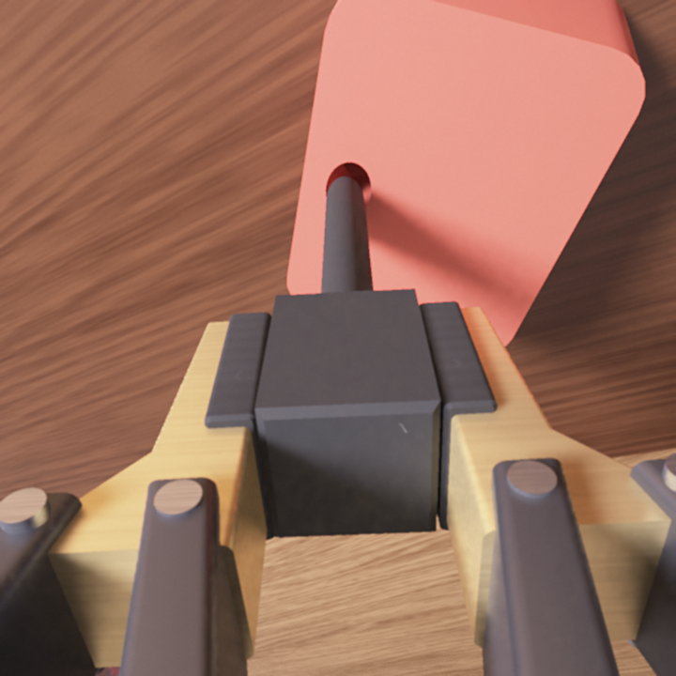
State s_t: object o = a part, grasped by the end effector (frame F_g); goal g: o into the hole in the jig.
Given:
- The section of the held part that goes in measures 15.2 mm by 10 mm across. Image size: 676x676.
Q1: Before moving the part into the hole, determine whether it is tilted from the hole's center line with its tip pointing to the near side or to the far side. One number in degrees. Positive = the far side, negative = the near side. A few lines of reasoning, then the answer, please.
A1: If it were straight, the part would be seen about 36° from end-on
It's seen about 19° from end-on
Its back end leans 36 - 19 = 17° to the near side, so its tip points to the far side
Final answer: 17

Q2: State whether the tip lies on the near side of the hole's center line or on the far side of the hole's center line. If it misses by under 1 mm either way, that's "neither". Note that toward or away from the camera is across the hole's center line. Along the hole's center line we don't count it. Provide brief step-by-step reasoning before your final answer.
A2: Tip at (345, 204), hole at (348, 190)
Gap along the axis ≈ 2.0 mm
Pushed straight in, it lands at (346, 200)
Its miss has a component of 9.5 px to the far side
Scale that way ≈ 3.28 px/mm
Offset = 9.5 / 3.28 = 2.9 mm
Final answer: Far side

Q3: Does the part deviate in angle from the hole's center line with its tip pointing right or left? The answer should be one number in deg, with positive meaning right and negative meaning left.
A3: -6

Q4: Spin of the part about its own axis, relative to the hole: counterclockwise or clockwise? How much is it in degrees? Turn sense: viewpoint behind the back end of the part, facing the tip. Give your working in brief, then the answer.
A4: Across its tip, its midline runs from (329, 205) to (360, 204)
Matched to the hole, that would run from (330, 201) to (360, 207)
So it's rolled about 15° counterclockwise
Final answer: Counterclockwise, 15°
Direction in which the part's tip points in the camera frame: [0.00, -0.51, 0.86]
